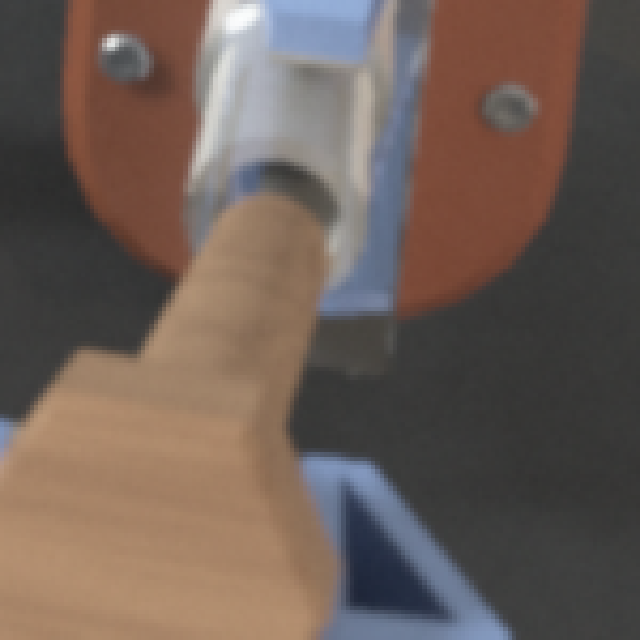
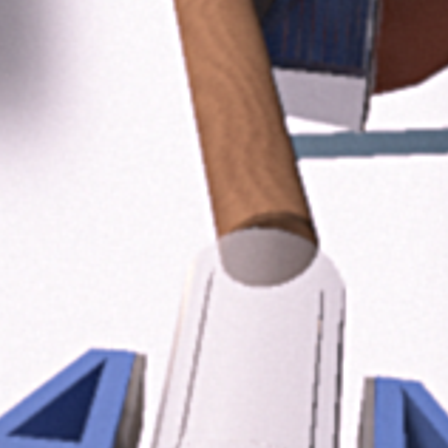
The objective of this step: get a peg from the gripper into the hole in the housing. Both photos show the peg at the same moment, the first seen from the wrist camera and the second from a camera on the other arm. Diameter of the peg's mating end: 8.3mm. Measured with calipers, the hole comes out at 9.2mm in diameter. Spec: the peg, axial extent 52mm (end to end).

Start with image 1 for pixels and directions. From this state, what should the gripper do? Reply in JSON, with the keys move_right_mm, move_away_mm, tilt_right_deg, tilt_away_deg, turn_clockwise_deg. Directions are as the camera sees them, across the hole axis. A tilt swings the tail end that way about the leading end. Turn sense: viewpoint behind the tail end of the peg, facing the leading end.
{"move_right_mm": 0.1, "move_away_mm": -0.1, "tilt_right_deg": 4, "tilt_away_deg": 15, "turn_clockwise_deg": 0}
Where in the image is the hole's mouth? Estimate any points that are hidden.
(275, 220)
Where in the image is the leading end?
(268, 256)
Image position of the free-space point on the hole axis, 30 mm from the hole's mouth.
(236, 496)
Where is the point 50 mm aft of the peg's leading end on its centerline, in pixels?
(138, 563)
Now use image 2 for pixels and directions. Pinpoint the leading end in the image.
(271, 253)
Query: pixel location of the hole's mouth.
(264, 294)
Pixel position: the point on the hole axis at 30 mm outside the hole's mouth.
(291, 77)
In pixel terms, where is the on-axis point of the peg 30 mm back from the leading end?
(220, 34)
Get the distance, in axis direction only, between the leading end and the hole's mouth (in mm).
4.6 mm
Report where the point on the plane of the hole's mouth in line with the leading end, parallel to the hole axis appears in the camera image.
(266, 294)
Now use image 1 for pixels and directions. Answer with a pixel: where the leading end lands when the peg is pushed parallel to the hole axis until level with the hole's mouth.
(273, 221)
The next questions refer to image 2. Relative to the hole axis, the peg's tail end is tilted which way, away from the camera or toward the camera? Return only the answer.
Toward
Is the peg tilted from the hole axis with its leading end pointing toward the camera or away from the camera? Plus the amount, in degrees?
Away, 3.2 degrees
